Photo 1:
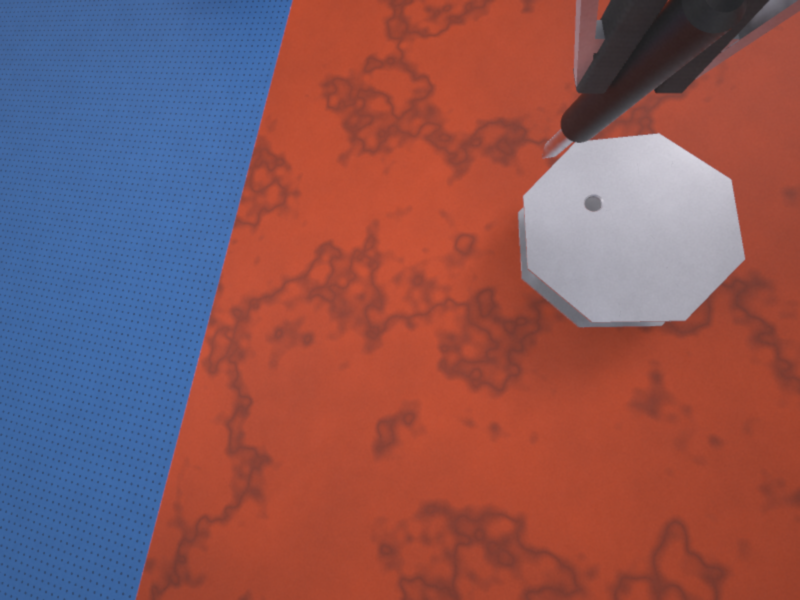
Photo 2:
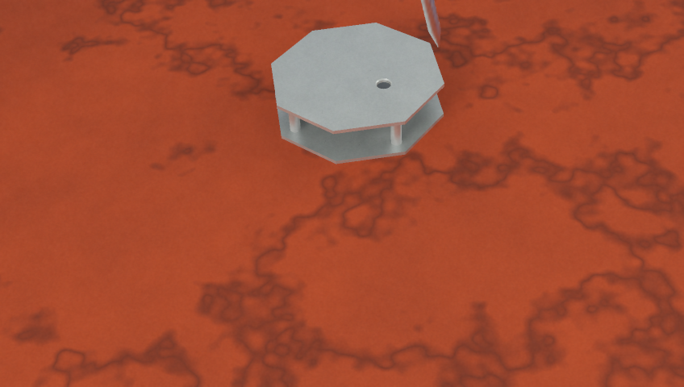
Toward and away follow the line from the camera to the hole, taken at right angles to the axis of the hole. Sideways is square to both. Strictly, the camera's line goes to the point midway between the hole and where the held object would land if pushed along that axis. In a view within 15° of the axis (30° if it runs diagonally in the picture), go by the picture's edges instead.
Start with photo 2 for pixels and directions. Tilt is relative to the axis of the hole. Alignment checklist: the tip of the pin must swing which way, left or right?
left
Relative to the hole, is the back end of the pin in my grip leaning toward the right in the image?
No
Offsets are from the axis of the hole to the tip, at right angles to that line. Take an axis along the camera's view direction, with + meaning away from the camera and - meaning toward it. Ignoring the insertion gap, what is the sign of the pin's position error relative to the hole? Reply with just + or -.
-
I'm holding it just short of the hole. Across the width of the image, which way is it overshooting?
To the right.
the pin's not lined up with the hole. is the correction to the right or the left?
to the left
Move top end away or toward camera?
toward
